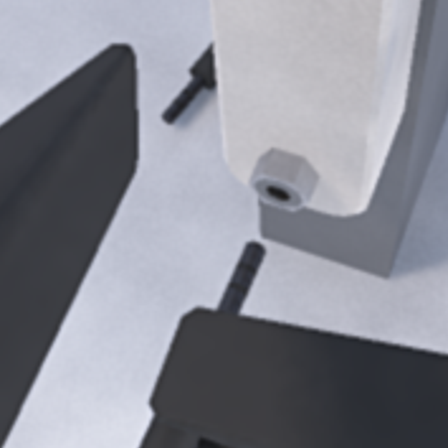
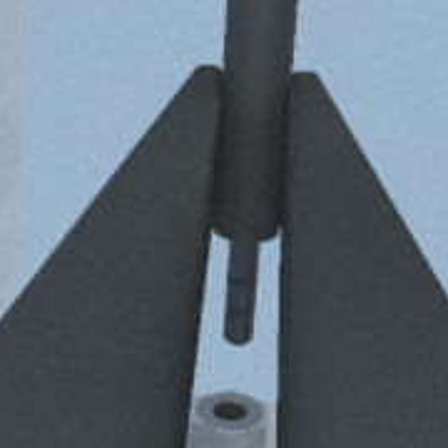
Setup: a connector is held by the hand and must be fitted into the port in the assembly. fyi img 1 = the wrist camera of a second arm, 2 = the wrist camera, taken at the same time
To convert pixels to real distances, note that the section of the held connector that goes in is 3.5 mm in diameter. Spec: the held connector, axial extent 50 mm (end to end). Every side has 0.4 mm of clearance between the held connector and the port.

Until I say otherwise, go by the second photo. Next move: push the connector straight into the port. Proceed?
Yes. It's lined up and straight, so guide it straight in.
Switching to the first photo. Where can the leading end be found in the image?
[257, 245]
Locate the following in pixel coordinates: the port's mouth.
[278, 193]
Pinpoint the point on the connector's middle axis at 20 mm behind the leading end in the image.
[206, 359]
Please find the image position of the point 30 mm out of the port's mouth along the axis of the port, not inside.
[207, 362]
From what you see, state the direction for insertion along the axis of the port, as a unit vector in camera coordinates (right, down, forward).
[0.34, -0.83, 0.44]
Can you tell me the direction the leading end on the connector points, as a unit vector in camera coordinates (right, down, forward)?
[0.36, -0.82, 0.44]
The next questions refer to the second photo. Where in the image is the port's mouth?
[229, 411]
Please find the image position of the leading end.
[237, 340]
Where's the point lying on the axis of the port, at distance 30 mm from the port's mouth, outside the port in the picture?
[246, 178]
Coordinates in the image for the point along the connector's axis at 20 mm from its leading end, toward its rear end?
[249, 180]
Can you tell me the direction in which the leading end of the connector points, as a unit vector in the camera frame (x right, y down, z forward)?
[-0.05, 0.92, 0.39]
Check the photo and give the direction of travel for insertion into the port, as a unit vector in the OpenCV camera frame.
[-0.05, 0.91, 0.41]
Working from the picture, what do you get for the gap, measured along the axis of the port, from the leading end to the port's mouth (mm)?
9.7
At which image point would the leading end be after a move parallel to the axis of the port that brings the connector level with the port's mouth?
[232, 412]
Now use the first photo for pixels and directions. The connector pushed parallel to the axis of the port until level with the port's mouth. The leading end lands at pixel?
[279, 192]
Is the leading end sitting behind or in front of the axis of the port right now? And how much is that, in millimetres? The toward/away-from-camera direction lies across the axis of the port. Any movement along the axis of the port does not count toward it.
0.3 mm in front
